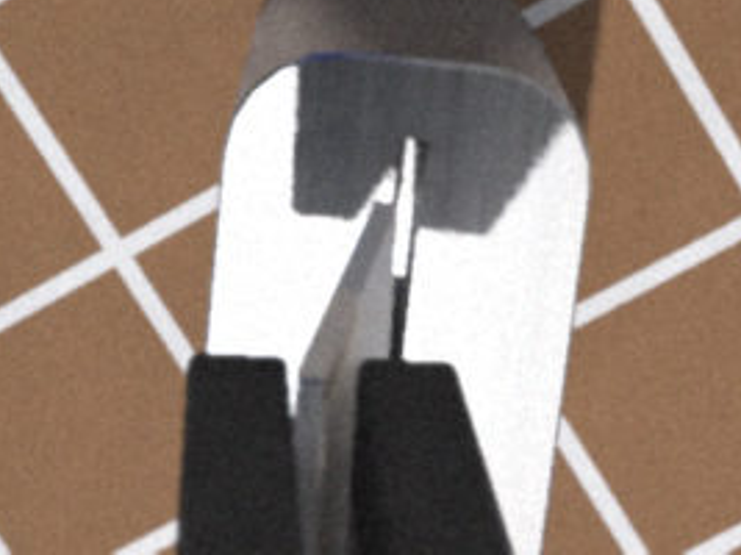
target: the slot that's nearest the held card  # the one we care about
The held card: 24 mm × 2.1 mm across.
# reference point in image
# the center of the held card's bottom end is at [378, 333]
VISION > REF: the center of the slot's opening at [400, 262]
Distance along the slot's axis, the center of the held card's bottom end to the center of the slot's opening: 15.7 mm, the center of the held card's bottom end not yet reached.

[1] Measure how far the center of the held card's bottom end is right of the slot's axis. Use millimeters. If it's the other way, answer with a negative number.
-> -2
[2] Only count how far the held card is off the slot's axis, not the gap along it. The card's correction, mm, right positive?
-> 2 mm
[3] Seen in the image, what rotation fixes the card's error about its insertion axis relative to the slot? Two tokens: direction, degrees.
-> clockwise 2
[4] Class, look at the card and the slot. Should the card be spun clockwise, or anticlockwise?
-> clockwise
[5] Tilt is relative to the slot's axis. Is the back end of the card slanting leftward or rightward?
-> It slants leftward.
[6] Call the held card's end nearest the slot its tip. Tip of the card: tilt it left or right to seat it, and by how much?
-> Left by 10°
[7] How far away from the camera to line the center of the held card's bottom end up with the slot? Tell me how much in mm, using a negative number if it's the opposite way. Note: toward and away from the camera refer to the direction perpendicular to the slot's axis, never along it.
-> 0
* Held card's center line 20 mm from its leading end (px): [335, 450]
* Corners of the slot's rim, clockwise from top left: [399, 138], [429, 141], [401, 382], [372, 379]
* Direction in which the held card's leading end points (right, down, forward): [0.23, -0.15, 0.96]
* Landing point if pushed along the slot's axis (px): [375, 259]
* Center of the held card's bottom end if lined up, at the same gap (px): [406, 336]
